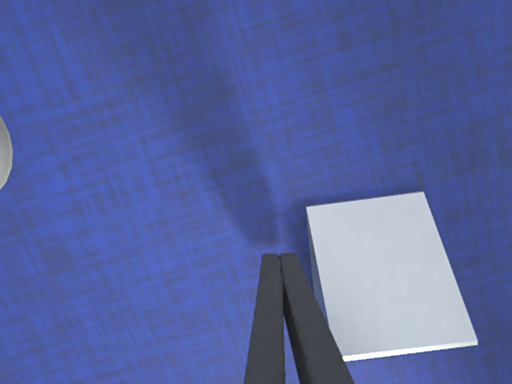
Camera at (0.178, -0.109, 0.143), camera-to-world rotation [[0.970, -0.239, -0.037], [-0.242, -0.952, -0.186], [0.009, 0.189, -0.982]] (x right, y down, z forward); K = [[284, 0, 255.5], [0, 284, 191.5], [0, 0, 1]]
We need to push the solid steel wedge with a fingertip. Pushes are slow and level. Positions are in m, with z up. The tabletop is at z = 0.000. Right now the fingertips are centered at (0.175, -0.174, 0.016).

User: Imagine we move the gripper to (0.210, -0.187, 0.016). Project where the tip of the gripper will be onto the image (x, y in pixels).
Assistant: (354, 278)

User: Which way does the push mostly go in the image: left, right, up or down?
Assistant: right

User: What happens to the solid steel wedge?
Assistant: It slides along with almost no turn.
